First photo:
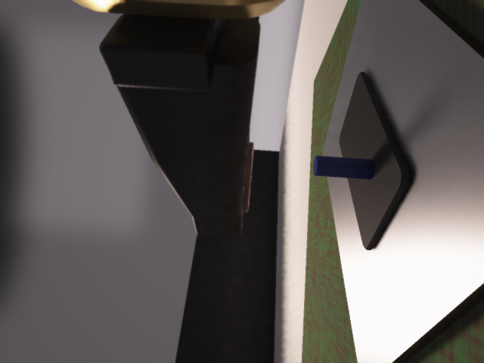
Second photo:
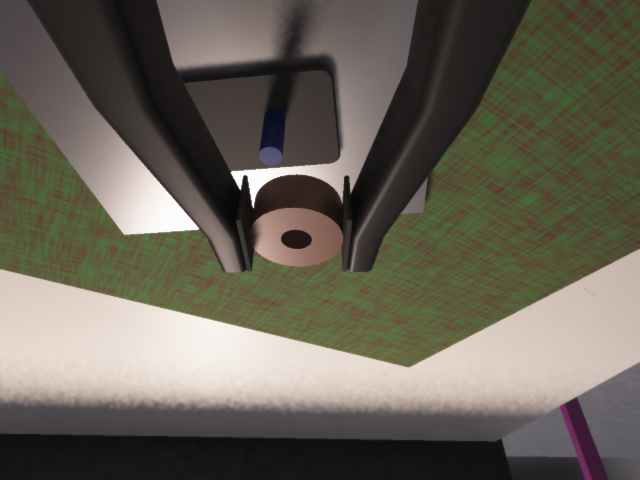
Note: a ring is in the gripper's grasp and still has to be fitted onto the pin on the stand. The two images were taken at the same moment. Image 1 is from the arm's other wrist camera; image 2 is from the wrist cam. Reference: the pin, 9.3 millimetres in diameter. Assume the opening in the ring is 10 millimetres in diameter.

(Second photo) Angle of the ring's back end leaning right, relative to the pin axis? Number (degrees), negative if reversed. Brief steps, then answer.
Leading end at (298, 206)
10 mm back along its center line: (297, 228)
If it were straight, that would be at (297, 228)
The difference has a component of 0.5 px left
At about 3.04 px/mm, that's 0.5 / 3.04 = 0.2 mm
Its back end leans asin(0.2 / 10) = 1° that way, so its leading end points right
=> -1
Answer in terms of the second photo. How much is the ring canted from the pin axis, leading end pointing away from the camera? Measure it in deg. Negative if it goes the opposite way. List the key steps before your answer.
Leading end at (298, 206)
10 mm back along its center line: (297, 228)
If it were straight, that would be at (297, 228)
The difference has a component of 0.0 px away from the camera
At about 1.96 px/mm, that's 0.0 / 1.96 = 0.0 mm
Its back end leans asin(0.0 / 10) = 0° that way
=> 0
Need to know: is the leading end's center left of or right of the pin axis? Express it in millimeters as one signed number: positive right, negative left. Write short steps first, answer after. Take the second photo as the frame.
Leading end at (298, 206), pin at (270, 156)
Gap along the axis ≈ 29.0 mm
Pushed straight on, it lands at (300, 151)
Its miss has a component of 29.3 px right
Scale that way ≈ 2.58 px/mm
Offset = 29.3 / 2.58 = 11.4 mm
=> 11.4
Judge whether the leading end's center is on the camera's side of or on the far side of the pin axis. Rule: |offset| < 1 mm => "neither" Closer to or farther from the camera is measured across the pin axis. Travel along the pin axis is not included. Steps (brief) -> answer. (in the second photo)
The second photo: leading end at (298, 206), pin at (270, 156)
The first photo: leading end at (250, 177), pin at (315, 165)
Let g be the gap along the axis, d the offset away from the second photo's camera, and s the offset to the right in the second photo
s ≈ 11.3 mm
In the second photo it looks 15.5 mm out along the axis: 0.65 g + 0.76 d - 0.04 s = 15.5
In the first photo it looks 26.7 mm out along the axis: 0.98 g + 0.15 d - 0.11 s = 26.7
Solving: g = 29.1 mm, d = -3.9 mm
=> Camera's side
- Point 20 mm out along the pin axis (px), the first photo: (271, 162)
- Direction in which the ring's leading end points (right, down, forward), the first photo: [1.00, 0.09, -0.03]
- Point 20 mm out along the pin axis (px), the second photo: (267, 192)
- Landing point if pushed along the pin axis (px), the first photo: (318, 182)
